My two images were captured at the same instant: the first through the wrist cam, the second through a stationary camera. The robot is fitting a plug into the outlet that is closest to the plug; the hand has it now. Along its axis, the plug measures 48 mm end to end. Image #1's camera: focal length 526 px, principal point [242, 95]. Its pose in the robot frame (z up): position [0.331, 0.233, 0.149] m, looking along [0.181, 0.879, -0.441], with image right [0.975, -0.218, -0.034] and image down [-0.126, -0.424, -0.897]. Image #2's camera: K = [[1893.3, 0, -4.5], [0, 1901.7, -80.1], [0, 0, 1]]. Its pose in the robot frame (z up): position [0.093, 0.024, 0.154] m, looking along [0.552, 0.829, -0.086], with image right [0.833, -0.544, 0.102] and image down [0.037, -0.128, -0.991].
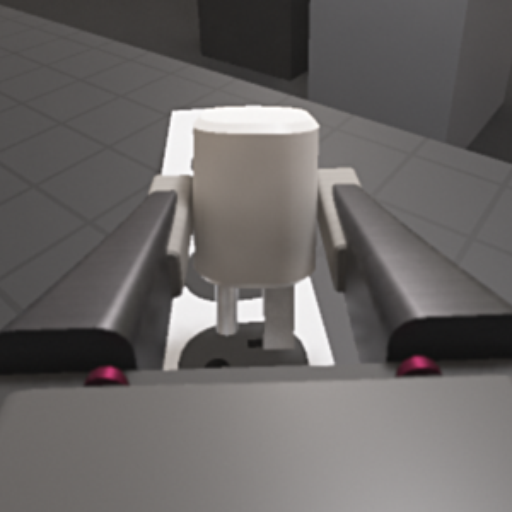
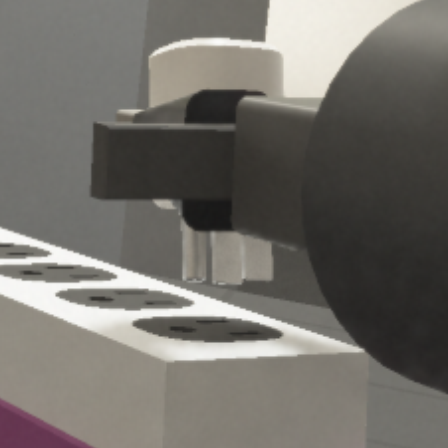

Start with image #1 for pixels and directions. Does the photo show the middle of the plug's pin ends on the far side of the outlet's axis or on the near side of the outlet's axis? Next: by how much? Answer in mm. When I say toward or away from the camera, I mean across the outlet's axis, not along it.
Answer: 0 mm
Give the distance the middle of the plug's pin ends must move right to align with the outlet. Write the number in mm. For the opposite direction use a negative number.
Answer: -3
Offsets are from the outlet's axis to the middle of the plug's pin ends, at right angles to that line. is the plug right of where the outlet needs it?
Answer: yes
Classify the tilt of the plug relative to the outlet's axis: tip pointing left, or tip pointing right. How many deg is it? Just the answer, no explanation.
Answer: left, 3°
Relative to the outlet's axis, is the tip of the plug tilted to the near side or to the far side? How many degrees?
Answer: near side, 13°
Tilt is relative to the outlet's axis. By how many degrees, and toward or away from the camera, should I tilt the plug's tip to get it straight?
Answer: 13 degrees, away from the camera.
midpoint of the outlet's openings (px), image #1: [243, 366]
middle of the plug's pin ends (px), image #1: [253, 331]
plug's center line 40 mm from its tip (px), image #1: [254, 152]
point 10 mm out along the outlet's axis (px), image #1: [241, 330]
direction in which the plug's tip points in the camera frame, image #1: [0.00, 0.99, 0.11]
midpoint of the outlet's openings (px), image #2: [207, 328]
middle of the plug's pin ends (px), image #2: [220, 281]
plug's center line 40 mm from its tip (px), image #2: [215, 87]
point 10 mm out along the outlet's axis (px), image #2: [209, 279]
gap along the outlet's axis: 9 mm
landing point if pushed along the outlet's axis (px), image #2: [217, 327]
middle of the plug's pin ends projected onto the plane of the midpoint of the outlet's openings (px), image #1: [255, 364]
